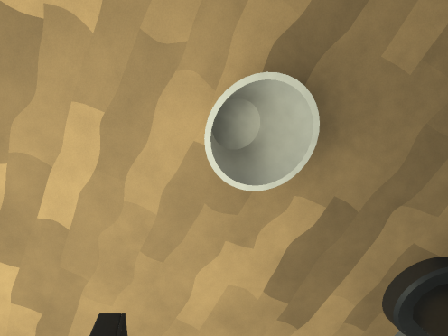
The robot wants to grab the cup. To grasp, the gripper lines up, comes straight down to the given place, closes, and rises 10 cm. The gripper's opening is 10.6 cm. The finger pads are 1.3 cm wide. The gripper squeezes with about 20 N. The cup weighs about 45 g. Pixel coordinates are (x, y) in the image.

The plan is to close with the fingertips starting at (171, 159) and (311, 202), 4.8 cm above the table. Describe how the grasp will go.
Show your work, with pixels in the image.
Way in: clear.
The fingers overlap it by 2.9 cm from their tips.
They only catch its edge, so the first finger pushes it aside.
Answer: A finger catches its edge, and pushes it aside.
